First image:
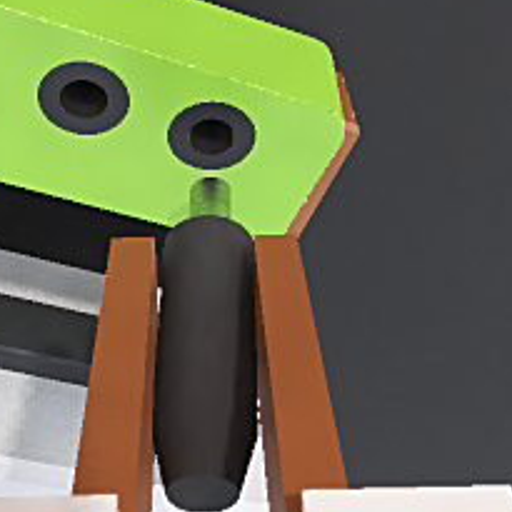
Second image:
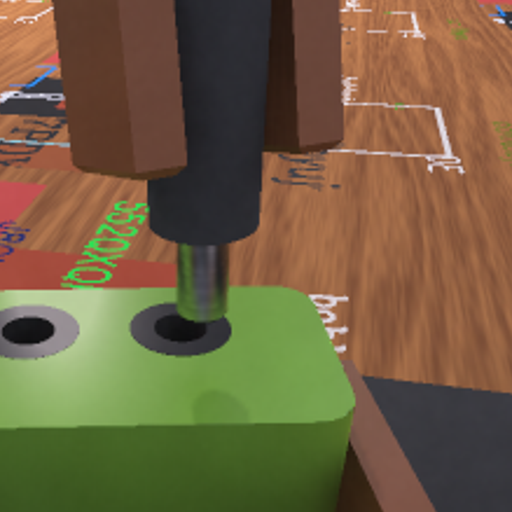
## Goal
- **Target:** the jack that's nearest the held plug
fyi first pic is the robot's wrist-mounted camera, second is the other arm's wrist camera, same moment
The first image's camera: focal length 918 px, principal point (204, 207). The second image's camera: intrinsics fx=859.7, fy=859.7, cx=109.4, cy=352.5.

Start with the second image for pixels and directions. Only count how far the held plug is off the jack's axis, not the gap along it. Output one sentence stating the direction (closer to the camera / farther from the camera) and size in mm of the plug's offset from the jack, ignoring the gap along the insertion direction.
The plug is 4.5 mm closer to the camera.
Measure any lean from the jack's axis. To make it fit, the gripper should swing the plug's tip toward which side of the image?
Left
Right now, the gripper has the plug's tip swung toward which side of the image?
Right
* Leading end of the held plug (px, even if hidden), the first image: (210, 188)
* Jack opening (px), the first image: (211, 136)
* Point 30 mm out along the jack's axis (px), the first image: (215, 313)
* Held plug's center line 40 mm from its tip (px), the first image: (203, 451)
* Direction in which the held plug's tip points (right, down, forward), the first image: [0.02, -0.68, 0.73]
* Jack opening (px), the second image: (180, 328)
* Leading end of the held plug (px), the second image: (202, 315)
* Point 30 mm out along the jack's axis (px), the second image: (192, 63)
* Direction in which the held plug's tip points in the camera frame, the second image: [0.05, 0.84, 0.54]
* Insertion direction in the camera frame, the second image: [0.01, 0.83, 0.55]
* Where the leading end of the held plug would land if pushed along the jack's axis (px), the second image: (199, 350)
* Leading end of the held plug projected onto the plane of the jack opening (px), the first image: (210, 165)
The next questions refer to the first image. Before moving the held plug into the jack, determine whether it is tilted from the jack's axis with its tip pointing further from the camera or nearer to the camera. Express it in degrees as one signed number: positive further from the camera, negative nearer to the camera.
1
